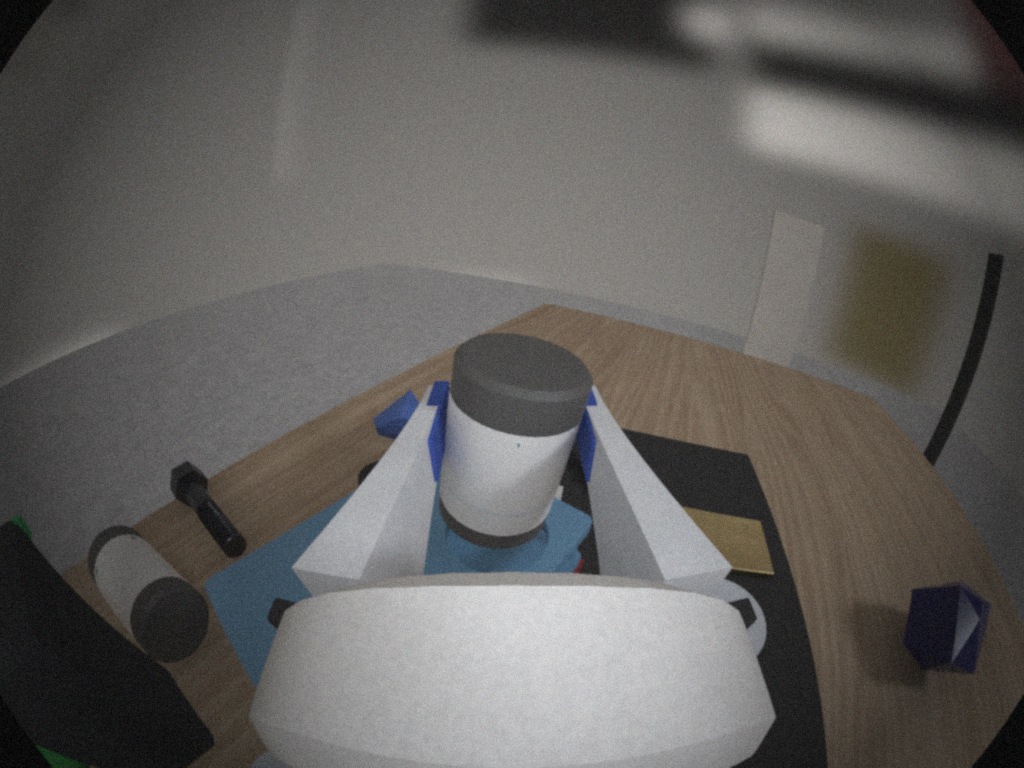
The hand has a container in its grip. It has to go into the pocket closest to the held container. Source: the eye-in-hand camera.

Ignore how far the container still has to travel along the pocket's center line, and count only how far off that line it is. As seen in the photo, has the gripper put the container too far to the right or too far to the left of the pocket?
It has put it too far to the left.

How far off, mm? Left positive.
2.4 mm

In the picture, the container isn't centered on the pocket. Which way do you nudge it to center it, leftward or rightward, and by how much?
Rightward, 2.4 mm

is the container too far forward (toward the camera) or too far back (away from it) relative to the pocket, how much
too far forward, 1.6 mm

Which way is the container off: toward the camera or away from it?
Toward the camera, 1.6 mm.

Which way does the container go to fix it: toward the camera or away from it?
Away from the camera, 1.6 mm.

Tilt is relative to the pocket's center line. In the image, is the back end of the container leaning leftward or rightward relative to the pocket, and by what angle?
Rightward, 7°

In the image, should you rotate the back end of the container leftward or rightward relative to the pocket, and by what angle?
Leftward, 7°
